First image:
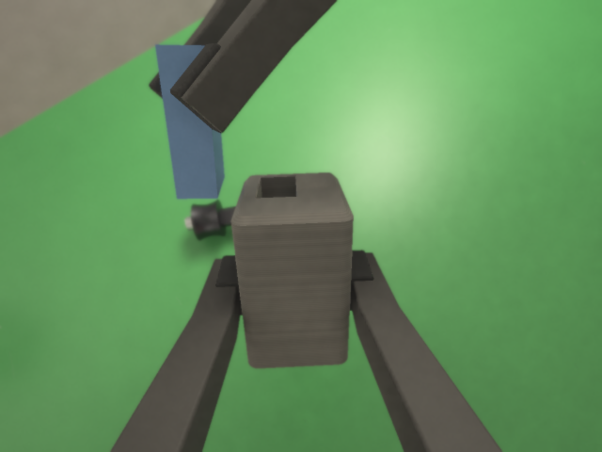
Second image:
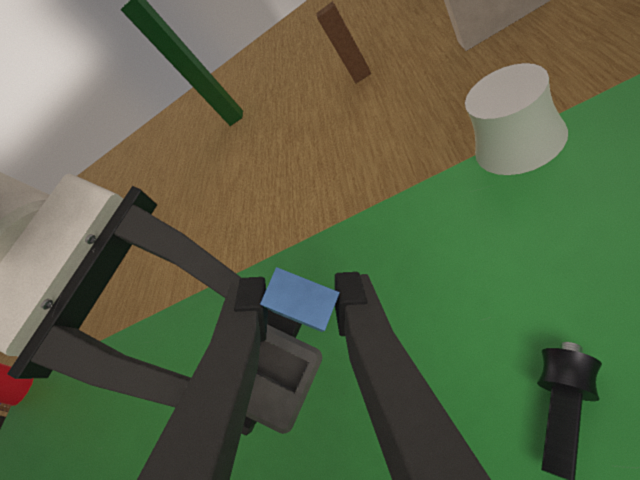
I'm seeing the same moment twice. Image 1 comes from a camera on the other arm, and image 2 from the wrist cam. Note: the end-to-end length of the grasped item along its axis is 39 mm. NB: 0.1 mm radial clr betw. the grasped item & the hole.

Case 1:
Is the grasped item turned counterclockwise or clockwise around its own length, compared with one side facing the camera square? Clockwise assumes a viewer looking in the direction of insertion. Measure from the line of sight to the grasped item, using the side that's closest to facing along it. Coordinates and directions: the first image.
clockwise
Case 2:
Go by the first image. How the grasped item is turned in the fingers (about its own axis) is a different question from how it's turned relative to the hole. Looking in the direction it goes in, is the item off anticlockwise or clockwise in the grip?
clockwise
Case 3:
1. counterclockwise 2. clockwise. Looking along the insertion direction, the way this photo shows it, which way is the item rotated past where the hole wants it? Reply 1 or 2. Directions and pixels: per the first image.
1
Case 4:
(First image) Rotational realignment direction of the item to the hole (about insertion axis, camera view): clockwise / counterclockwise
clockwise
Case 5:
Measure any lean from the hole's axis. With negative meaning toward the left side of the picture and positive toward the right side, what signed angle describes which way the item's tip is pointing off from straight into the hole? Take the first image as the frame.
-2°
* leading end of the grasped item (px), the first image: (202, 187)
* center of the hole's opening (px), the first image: (277, 185)
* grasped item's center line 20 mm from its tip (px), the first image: (195, 121)
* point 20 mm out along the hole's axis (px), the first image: (273, 120)
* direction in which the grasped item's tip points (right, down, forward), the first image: [-0.02, 0.90, 0.43]
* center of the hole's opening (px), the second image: (277, 365)
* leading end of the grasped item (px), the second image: (303, 308)
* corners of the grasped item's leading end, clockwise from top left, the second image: (285, 284), (332, 303), (321, 332), (274, 312)
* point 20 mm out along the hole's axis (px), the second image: (273, 367)
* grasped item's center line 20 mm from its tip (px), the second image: (302, 303)
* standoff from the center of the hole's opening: 0.5 mm
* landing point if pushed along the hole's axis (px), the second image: (303, 308)
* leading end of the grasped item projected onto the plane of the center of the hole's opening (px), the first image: (203, 188)
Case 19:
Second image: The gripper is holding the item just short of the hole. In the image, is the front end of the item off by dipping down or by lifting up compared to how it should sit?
up
